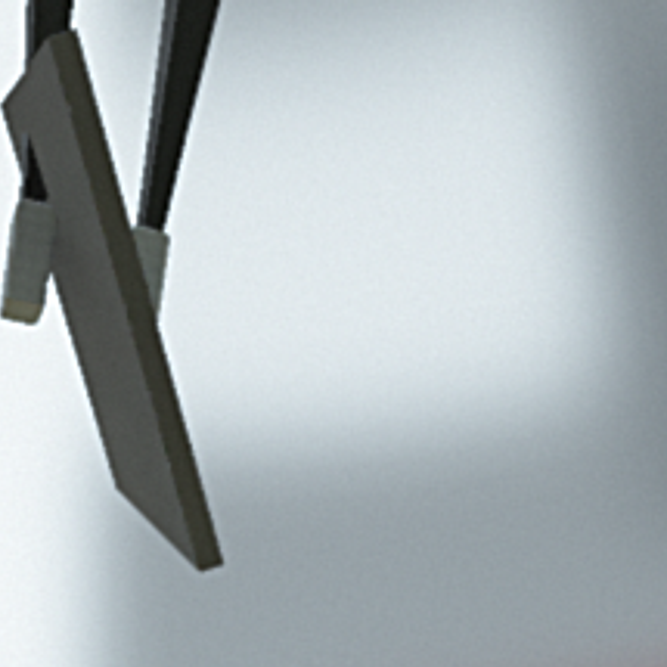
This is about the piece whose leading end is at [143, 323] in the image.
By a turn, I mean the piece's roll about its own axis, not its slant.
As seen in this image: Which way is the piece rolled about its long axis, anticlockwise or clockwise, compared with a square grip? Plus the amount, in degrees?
28.9° anticlockwise

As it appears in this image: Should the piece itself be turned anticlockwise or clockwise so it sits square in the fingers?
clockwise

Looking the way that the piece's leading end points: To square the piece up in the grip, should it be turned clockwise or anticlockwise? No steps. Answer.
anticlockwise

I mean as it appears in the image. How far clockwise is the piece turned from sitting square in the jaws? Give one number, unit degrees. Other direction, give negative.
-28.9
